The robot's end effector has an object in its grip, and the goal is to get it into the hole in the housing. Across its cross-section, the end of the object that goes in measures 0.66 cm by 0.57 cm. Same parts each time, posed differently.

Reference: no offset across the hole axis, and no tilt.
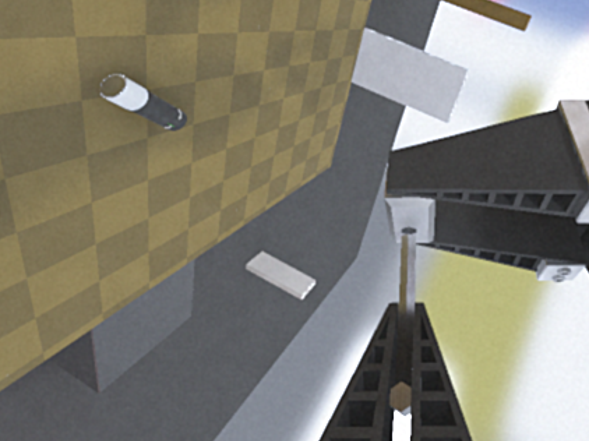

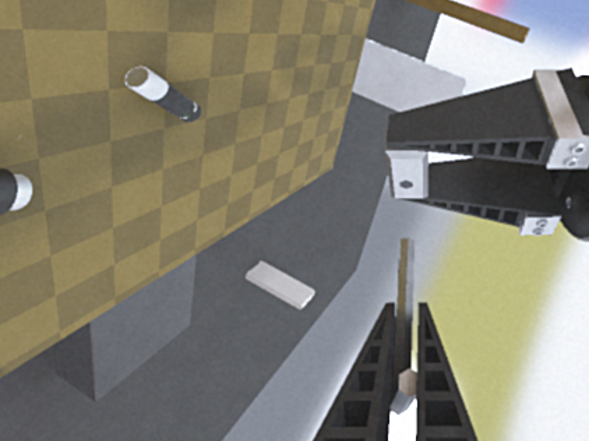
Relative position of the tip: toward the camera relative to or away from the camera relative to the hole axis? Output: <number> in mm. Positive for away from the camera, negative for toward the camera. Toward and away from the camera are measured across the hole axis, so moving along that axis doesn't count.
-1.2
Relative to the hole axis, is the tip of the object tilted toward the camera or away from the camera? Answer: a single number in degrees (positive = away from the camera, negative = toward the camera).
5

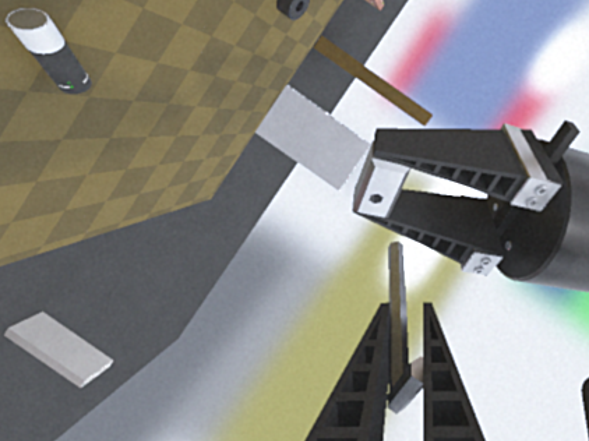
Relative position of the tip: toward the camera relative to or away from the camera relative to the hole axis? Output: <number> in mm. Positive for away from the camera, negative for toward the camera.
1.3
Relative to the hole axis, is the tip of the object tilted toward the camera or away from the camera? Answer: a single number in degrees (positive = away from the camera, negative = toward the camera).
0

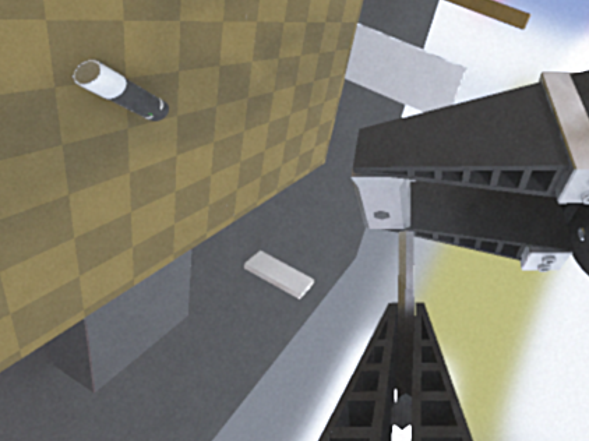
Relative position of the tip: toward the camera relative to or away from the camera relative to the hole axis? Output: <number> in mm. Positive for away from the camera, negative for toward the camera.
6.1
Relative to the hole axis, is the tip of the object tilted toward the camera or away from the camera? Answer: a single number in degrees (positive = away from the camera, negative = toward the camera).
-11
